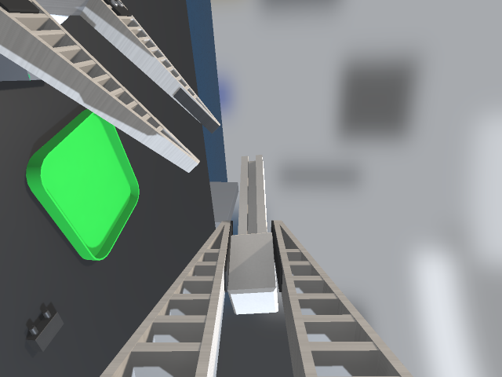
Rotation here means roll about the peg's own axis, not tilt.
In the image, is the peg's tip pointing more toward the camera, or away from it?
Away
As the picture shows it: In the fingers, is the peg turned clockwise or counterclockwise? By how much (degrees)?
Counterclockwise, 7°
